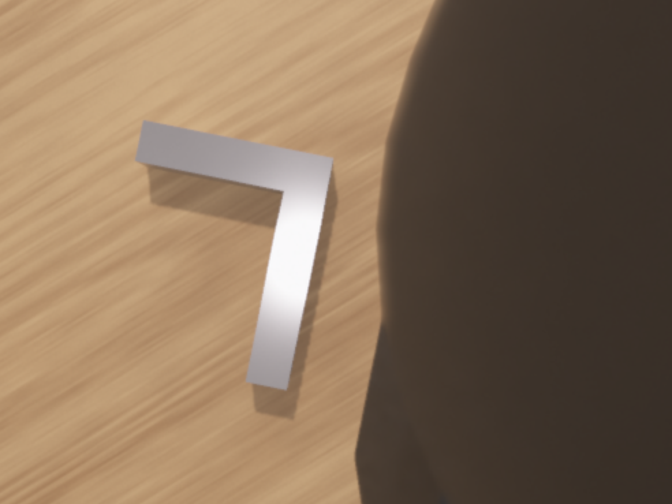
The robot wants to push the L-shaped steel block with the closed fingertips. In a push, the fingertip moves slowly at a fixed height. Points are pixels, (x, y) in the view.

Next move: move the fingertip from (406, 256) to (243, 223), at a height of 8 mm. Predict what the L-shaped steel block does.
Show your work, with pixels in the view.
In the view, it goes mostly left.
The center of mass is at (261, 226).
The push's line passes through the center of mass.
Pushing left, through the center of mass, slides it with almost no turn.
Answer: It slides along with almost no turn.
